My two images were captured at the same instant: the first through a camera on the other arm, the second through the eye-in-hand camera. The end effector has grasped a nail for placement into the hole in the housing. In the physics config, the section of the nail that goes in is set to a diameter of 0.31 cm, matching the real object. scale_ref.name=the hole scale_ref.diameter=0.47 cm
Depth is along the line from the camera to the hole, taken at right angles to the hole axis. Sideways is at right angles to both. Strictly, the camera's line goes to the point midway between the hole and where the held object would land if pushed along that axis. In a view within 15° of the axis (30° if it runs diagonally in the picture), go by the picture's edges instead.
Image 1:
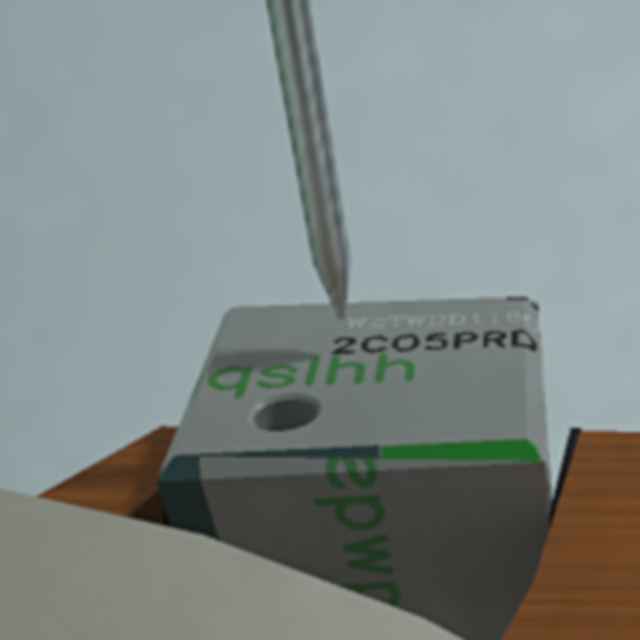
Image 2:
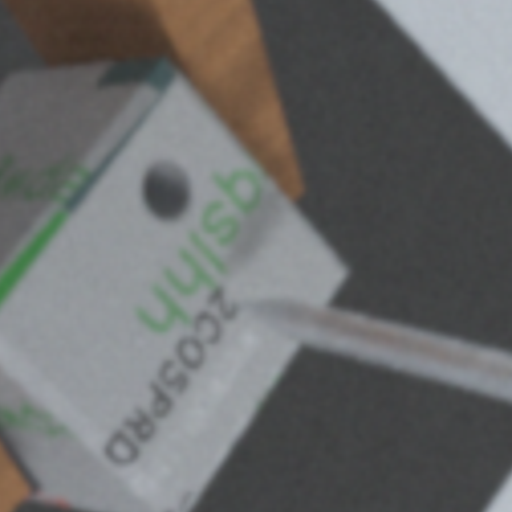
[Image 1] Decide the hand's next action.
Tilt the nail's tail end 19.4° towards the camera, pivoting on its leading end. Move the nail 6 mm left and 8 mm towards the camera. Then guide it straight in.
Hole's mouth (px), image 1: (284, 411)
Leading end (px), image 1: (342, 319)
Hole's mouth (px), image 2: (169, 189)
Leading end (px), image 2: (237, 304)
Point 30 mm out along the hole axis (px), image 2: (433, 183)
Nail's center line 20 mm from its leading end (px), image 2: (452, 361)
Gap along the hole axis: 3 mm
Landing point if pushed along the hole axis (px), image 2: (217, 303)
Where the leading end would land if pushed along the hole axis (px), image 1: (347, 348)

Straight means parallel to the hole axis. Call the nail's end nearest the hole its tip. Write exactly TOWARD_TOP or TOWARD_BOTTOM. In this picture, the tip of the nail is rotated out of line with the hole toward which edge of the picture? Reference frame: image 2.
TOWARD_TOP
